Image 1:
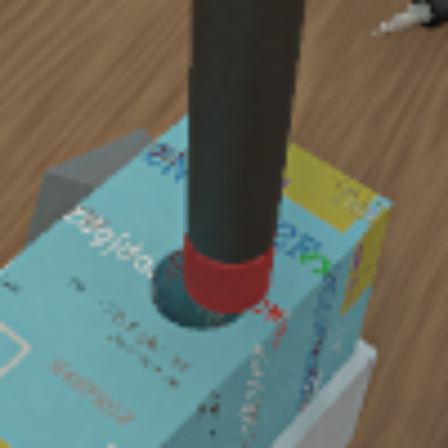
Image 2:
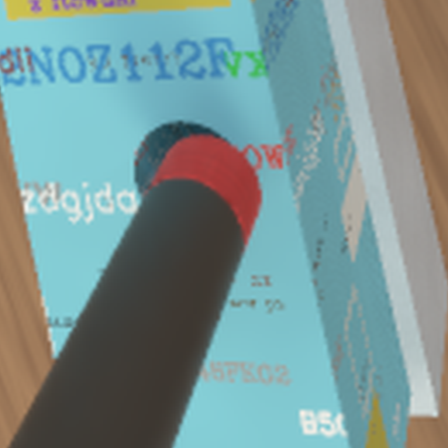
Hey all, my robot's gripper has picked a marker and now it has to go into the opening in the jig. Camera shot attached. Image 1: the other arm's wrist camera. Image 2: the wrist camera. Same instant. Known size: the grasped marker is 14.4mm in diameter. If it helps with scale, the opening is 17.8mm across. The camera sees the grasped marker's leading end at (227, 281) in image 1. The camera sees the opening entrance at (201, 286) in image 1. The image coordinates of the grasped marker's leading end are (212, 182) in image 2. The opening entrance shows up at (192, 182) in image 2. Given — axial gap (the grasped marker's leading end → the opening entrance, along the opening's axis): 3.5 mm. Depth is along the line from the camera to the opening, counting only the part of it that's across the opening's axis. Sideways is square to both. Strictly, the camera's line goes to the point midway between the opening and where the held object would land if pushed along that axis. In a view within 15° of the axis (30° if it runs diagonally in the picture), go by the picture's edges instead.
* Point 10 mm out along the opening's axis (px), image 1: (203, 250)
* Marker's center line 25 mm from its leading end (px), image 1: (234, 182)
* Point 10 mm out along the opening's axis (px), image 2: (176, 214)
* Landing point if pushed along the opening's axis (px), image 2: (217, 171)
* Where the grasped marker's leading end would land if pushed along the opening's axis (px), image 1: (226, 293)
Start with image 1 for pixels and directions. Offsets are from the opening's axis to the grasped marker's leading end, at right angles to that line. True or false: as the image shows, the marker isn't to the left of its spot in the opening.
True
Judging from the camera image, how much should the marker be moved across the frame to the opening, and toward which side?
4.2 mm toward the left
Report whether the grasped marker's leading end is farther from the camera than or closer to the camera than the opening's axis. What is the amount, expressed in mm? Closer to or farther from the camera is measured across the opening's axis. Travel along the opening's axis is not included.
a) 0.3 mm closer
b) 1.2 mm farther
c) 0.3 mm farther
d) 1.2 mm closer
d
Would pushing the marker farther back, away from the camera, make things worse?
No
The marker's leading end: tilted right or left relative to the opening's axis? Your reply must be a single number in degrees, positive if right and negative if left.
0
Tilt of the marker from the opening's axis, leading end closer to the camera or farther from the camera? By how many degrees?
0 deg
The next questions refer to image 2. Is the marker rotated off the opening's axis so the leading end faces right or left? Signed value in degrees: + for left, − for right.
0
